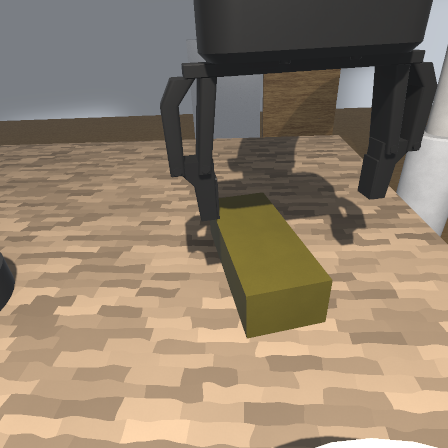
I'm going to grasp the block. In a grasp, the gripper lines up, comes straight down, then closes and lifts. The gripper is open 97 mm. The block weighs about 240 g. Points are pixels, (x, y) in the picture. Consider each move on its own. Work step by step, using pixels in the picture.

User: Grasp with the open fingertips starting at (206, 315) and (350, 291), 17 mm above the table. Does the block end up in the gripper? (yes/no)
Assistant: Way in: clear.
The fingers overlap it by 20 mm from their tips.
Width at the pads: 53 mm
Once gripped, the pads press on it head-on.
Weight: about 240 g
Center of mass: (256, 250), 58 mm horizontally from the middle of where it's gripped
The pads can hold that.
Answer: yes

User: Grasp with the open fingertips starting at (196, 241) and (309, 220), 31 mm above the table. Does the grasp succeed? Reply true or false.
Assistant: Way in: clear.
The fingers overlap it by 5 mm from their tips.
Width at the pads: 54 mm
Once gripped, the pads press on it head-on.
Weight: about 240 g
Center of mass: (256, 250), 9 mm horizontally from the middle of where it's gripped
The pads can hold that.
Answer: true

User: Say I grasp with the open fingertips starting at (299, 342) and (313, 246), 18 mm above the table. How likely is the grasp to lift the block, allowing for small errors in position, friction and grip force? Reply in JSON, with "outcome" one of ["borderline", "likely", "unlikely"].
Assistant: Way in: clear.
The fingers overlap it by 18 mm from their tips.
They meet a corner or a slope.
That's too steep for friction to hold.
Answer: {"outcome": "unlikely"}

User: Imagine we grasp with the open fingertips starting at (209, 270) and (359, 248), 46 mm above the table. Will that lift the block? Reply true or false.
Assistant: Way in: clear.
Between the pads: nothing. They close 9 mm short of it.
Answer: false

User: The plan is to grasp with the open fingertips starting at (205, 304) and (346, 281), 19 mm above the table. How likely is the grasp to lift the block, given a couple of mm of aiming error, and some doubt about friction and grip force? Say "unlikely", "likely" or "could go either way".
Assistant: Way in: clear.
The fingers overlap it by 17 mm from their tips.
Width at the pads: 54 mm
Once gripped, the pads press on it head-on.
Weight: about 240 g
Center of mass: (256, 250), 51 mm horizontally from the middle of where it's gripped
The pads can hold that.
Answer: likely

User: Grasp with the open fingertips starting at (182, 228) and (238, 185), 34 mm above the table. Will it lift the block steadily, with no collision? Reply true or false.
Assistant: Way in: clear.
The fingers overlap it by 3 mm from their tips.
They only catch its edge, so the first finger pushes it aside.
Answer: false

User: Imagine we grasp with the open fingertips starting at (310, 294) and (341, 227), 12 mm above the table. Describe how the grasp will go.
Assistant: Way in: a finger hits the block at (303, 264).
Answer: A finger hits the block on the way in.

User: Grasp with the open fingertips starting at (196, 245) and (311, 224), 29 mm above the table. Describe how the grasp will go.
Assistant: Way in: clear.
The fingers overlap it by 7 mm from their tips.
Width at the pads: 54 mm
Once gripped, the pads press on it head-on.
Weight: about 240 g
Center of mass: (256, 250), 5 mm horizontally from the middle of where it's gripped
The pads can hold that.
Answer: It's held firmly, and lifts cleanly.
